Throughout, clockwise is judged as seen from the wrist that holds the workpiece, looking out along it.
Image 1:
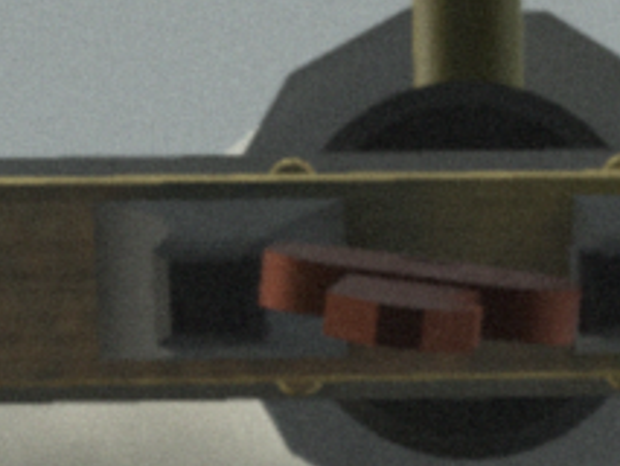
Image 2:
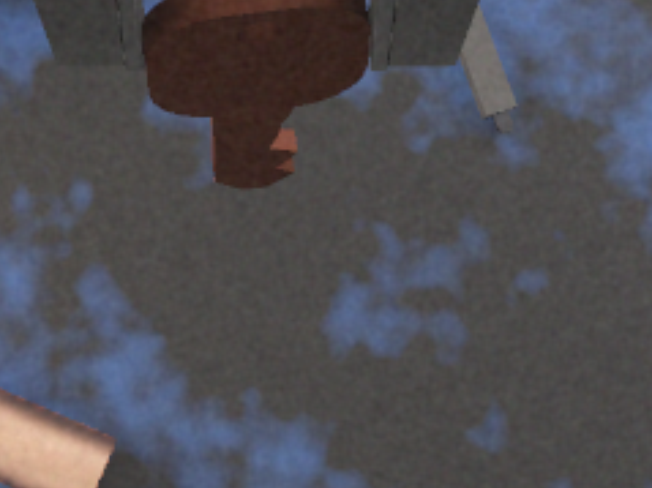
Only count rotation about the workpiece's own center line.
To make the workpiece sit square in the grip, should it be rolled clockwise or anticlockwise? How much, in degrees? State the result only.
8° clockwise
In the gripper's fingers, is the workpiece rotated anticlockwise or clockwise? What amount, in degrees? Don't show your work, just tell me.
8° anticlockwise
